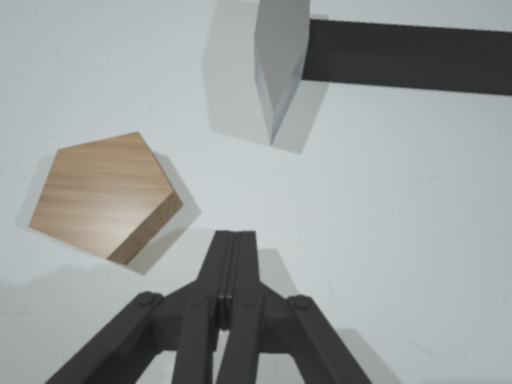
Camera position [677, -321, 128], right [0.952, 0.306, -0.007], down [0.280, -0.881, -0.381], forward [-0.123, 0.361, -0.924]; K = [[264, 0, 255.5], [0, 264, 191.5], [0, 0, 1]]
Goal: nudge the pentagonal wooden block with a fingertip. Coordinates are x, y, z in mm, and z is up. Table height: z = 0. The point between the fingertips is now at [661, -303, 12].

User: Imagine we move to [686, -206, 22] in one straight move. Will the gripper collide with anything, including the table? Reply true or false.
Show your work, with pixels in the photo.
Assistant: Path of the gripper's tip: [236, 245] to [342, 79]
Height above the table: 12 mm to 22 mm
Nothing is in the way.
Answer: false

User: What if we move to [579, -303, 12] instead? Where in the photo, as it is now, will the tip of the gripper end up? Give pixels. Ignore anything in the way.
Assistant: [74, 193]
